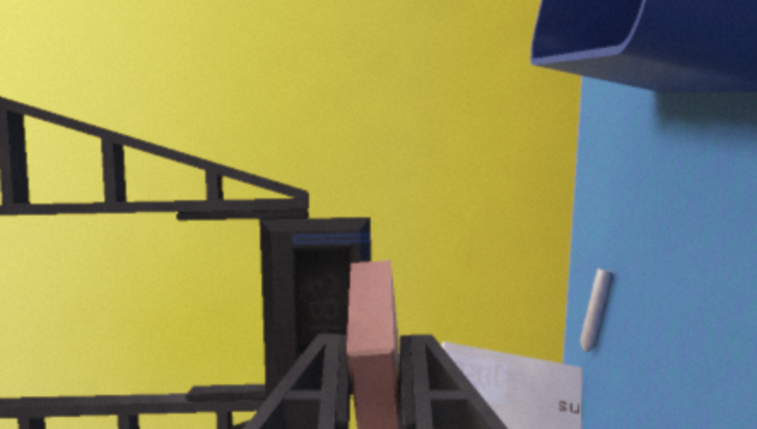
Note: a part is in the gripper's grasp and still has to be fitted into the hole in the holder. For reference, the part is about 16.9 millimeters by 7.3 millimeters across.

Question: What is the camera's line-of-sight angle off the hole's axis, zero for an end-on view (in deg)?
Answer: 5°

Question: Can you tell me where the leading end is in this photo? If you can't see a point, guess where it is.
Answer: (375, 301)

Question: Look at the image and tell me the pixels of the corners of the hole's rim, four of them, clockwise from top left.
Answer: (295, 250), (349, 249), (351, 352), (299, 354)

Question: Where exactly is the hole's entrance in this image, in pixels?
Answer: (324, 302)

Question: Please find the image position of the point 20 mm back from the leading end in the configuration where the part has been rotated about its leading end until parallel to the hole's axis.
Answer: (382, 312)

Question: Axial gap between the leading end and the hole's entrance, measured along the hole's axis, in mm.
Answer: Hard to tell when looking along the axis: roughly 0 to 14 mm. A look from the side would help.

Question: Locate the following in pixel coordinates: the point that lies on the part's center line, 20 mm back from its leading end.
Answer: (375, 355)

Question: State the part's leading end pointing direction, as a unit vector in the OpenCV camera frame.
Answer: [0.01, -0.50, 0.87]

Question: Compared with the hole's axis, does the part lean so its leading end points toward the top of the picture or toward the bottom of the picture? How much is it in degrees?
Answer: up, 22°

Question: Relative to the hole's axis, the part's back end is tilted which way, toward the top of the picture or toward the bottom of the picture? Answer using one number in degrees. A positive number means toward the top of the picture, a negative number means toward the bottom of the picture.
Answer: -22

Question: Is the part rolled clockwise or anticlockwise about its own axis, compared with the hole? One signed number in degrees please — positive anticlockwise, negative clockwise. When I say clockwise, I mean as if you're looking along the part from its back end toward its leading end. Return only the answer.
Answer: 5

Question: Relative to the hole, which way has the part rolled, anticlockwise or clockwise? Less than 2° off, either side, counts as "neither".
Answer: anticlockwise

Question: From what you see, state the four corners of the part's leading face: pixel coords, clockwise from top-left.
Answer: (354, 264), (387, 261), (395, 336), (363, 338)

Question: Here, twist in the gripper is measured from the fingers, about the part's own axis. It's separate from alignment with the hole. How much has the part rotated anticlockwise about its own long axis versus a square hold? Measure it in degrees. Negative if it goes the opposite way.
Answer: 6

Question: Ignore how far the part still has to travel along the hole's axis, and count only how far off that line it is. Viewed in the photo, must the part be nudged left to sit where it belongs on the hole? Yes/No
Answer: Yes

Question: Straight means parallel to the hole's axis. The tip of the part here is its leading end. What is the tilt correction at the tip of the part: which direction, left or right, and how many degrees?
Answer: Left, 3°

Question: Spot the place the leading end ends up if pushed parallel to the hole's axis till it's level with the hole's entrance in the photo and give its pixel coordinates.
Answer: (374, 299)
